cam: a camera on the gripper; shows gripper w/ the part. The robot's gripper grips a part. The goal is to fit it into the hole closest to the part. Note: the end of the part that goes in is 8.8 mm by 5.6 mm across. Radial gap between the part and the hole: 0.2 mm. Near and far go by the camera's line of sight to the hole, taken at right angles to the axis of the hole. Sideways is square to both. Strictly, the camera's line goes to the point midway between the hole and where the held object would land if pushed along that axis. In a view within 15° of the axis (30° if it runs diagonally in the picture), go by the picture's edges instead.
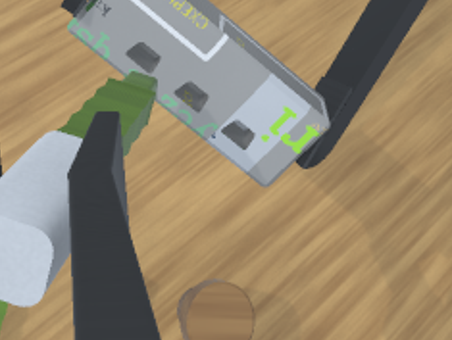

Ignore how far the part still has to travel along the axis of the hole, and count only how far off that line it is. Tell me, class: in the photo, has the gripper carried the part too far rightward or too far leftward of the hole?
It has carried it too far rightward.
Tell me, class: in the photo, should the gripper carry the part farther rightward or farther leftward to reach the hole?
It should carry it farther leftward.
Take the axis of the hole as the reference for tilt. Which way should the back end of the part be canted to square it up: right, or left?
It should be canted right.
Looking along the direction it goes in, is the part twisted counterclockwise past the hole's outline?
Yes.
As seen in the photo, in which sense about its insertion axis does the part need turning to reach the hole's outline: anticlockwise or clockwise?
clockwise
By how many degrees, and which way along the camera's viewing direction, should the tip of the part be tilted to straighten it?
3° toward the camera
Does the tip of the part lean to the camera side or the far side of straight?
It leans to the far side, by 3°.
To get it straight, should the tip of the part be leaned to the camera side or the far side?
Lean it 3° to the camera side.
